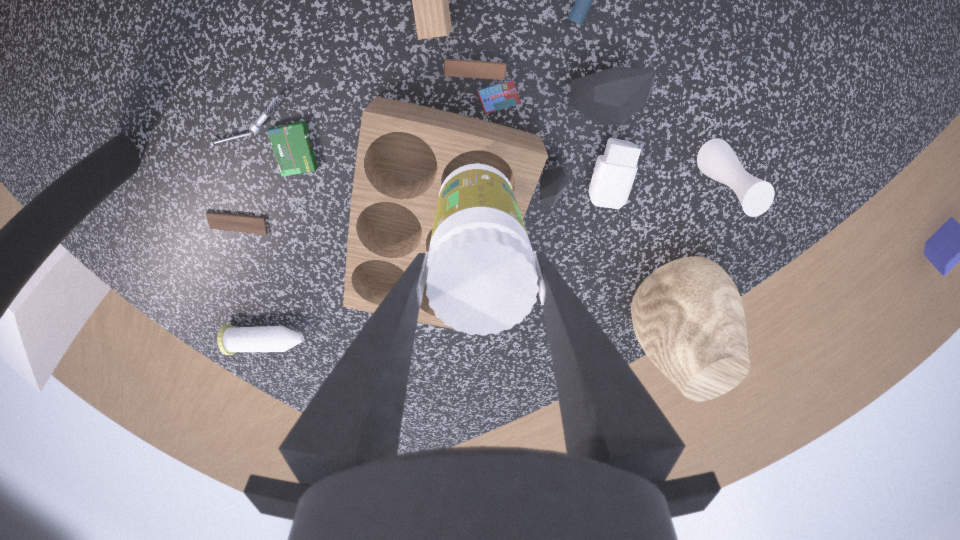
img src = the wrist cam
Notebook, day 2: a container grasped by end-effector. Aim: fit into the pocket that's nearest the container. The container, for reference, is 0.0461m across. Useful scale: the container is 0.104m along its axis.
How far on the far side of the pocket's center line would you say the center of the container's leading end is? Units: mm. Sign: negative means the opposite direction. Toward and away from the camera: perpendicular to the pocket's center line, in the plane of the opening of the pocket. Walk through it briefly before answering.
Leading end at (476, 198), pocket at (477, 184)
Gap along the axis ≈ 14.5 mm
Pushed straight in, it lands at (476, 187)
Its miss has a component of 3.4 px away from the camera
Scale that way ≈ 1.37 px/mm
Offset = 3.4 / 1.37 = 2.5 mm
=> 2.5
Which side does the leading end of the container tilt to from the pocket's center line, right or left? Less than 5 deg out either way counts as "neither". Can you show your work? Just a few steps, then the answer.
Leading end at (476, 198)
50 mm back along its center line: (478, 232)
If it were straight, that would be at (475, 246)
The difference has a component of 2.6 px right
At about 1.97 px/mm, that's 2.6 / 1.97 = 1.3 mm
Its back end leans asin(1.3 / 50) = 1° that way, so its leading end points left
=> neither
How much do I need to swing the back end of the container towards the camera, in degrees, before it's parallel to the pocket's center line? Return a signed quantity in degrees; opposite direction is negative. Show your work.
If it were straight, the container would be seen about 29° from end-on
It's seen about 20° from end-on
Its back end leans 29 - 20 = 9° towards the camera, so its leading end points away from the camera
=> -9
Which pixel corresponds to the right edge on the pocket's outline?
(514, 184)
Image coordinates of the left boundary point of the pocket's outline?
(440, 184)
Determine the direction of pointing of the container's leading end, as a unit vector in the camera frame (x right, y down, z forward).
[-0.03, -0.50, 0.86]
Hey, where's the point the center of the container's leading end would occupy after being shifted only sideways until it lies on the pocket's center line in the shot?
(477, 195)
